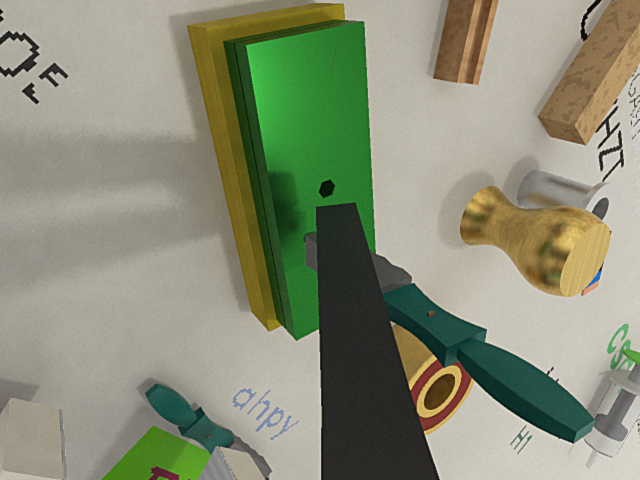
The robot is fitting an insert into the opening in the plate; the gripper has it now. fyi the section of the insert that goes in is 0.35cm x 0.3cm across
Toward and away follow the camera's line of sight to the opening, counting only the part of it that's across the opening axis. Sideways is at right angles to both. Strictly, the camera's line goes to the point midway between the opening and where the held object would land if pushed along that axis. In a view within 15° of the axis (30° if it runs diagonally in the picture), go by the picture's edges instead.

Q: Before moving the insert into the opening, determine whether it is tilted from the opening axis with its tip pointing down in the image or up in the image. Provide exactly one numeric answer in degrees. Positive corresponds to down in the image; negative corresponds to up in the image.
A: 1
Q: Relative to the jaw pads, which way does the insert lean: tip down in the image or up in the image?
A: Down
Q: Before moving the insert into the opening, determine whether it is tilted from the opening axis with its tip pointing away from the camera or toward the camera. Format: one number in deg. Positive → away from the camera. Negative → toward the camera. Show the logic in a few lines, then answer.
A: If it were straight, the insert would be seen about 40° from end-on
It's seen about 38° from end-on
Its rear end leans 40 - 38 = 2° toward the camera, so its tip points away from the camera
So: 2
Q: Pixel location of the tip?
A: [308, 237]
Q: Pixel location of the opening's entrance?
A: [327, 189]
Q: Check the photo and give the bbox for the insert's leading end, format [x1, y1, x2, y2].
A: [303, 232, 313, 242]
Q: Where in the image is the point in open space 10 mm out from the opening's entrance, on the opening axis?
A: [357, 205]
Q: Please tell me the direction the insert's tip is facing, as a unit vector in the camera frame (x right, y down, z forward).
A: [-0.52, -0.36, 0.77]
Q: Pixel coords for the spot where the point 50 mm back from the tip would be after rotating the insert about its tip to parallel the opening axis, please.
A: [533, 399]
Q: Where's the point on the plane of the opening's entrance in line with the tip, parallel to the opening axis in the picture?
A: [301, 232]
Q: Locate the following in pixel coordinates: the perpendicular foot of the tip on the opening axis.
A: [334, 193]
